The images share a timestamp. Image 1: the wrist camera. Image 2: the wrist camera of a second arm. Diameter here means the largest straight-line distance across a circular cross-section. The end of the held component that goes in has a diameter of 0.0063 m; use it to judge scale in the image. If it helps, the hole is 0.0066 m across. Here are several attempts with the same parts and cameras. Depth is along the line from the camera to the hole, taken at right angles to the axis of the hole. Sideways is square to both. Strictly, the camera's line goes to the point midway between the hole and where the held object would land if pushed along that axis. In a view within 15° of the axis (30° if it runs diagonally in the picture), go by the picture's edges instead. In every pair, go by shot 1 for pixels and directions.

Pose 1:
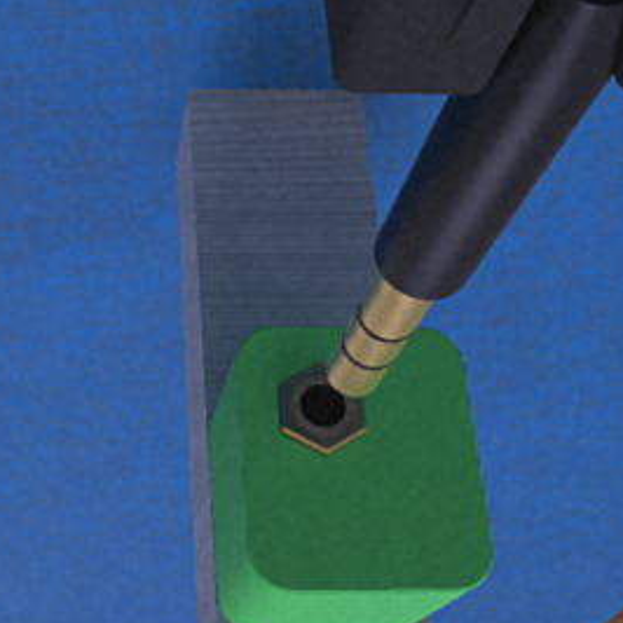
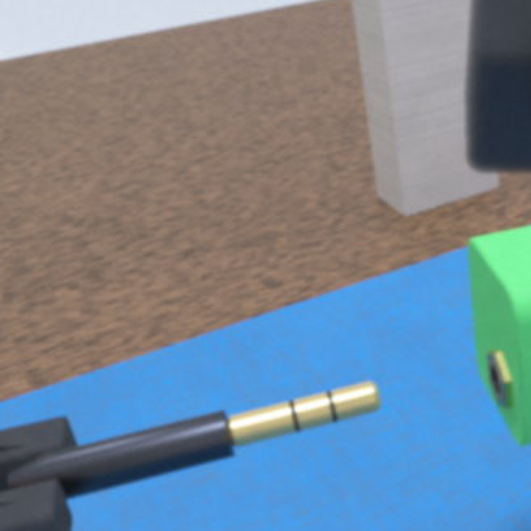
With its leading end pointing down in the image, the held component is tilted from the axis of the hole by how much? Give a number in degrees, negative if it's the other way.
+2
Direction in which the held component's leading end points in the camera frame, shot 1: [-0.05, 0.46, 0.89]
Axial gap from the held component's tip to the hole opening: 25 mm

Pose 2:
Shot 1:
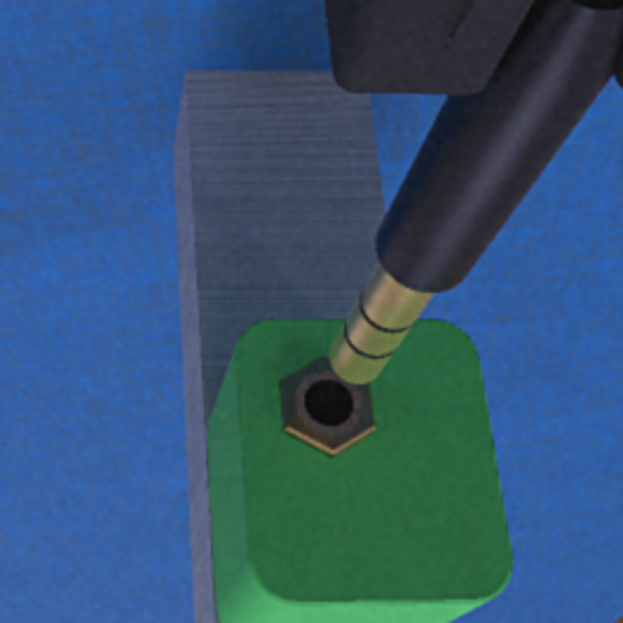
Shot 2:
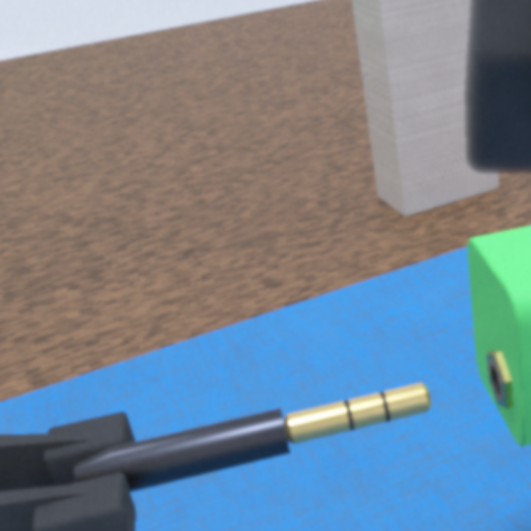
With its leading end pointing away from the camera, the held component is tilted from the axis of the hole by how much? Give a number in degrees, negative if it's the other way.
0
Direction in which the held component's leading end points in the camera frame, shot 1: [-0.04, 0.44, 0.90]
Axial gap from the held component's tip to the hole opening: 15 mm

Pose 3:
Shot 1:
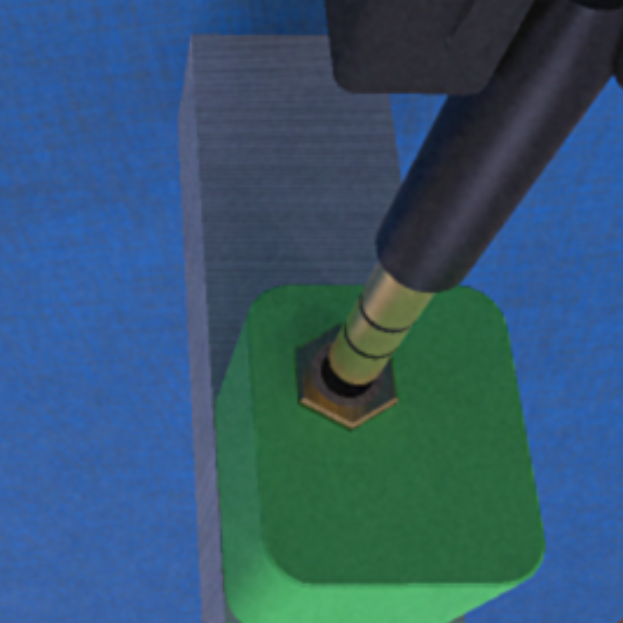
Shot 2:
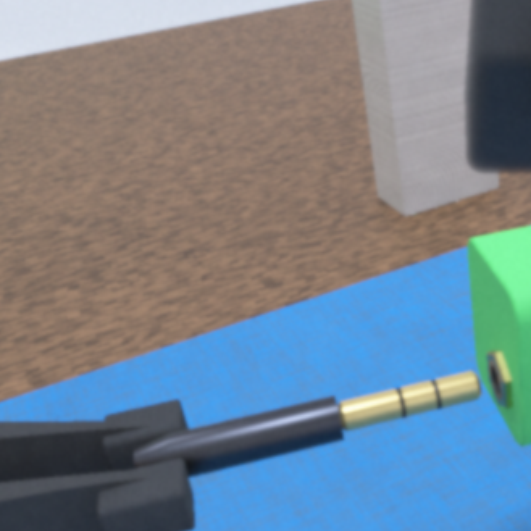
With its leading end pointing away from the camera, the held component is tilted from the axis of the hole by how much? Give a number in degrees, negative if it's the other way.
0
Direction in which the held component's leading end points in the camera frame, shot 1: [-0.04, 0.44, 0.90]
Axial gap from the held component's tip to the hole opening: 4 mm

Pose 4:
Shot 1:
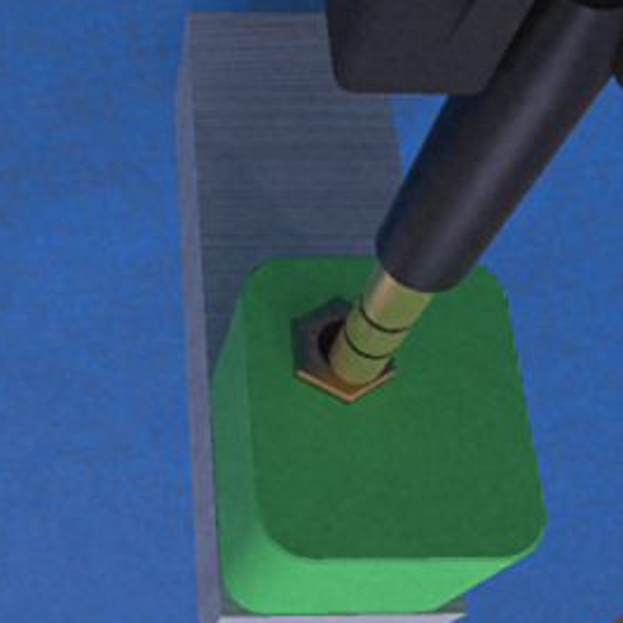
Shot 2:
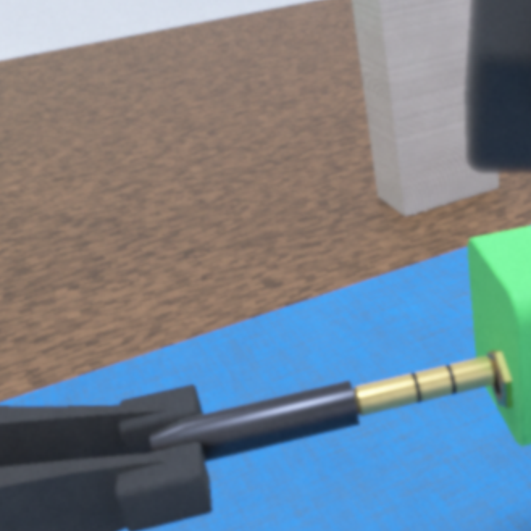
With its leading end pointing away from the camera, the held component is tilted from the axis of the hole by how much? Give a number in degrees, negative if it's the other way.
0
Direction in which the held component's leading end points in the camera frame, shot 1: [-0.04, 0.44, 0.90]
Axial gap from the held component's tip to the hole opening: 0 mm

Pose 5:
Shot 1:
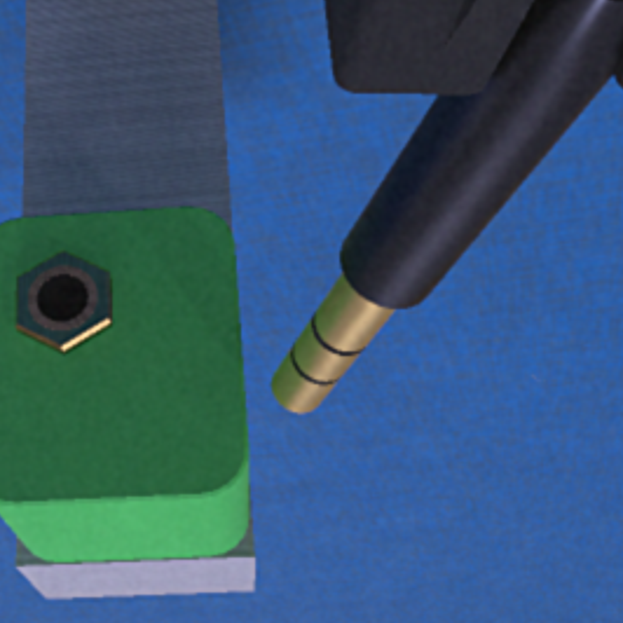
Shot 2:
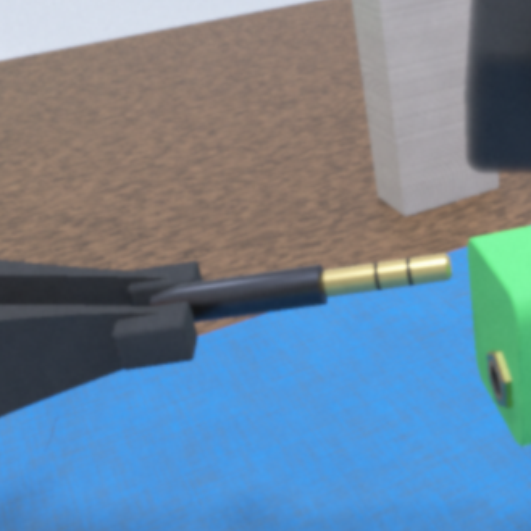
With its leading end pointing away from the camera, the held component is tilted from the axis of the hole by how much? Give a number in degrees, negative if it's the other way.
-3
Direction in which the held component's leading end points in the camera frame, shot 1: [-0.16, 0.49, 0.86]
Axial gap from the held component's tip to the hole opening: 1 mm
